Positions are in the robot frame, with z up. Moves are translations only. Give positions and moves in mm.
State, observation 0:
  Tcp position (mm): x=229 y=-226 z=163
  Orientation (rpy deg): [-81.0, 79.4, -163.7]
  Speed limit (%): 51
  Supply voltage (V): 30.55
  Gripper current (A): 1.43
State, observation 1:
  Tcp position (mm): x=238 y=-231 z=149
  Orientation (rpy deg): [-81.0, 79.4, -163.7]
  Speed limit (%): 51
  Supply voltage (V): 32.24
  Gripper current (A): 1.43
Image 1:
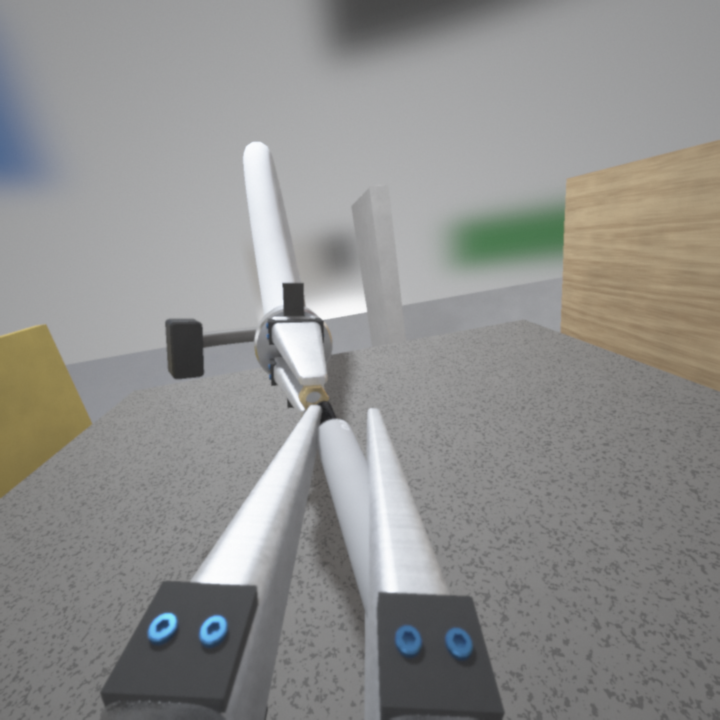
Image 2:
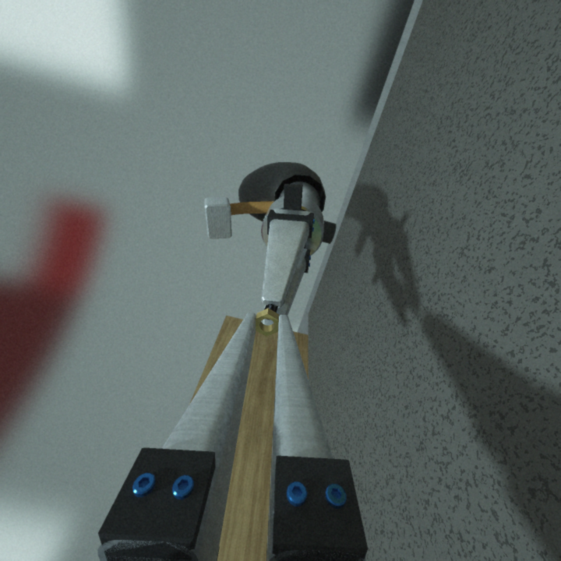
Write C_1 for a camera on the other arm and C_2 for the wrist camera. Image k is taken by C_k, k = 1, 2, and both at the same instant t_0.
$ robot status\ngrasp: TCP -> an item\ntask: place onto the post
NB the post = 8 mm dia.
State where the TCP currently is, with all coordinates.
x=238 y=-231 z=149
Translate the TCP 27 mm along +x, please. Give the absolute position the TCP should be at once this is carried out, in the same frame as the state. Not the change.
x=265 y=-231 z=149
